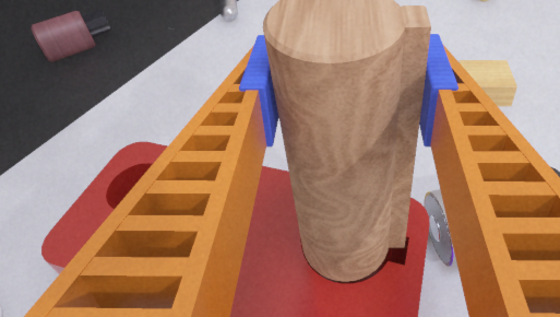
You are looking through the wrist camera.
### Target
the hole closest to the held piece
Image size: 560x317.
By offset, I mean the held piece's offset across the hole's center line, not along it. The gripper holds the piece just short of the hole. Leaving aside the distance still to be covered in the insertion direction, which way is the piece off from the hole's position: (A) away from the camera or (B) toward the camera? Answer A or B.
B
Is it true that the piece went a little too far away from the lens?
No
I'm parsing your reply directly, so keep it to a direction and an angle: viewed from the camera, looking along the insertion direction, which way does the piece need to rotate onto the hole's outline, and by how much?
clockwise 15°
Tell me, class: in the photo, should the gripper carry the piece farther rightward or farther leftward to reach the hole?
It should carry it farther rightward.
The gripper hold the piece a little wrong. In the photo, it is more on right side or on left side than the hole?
Left side
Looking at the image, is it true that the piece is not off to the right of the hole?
Yes
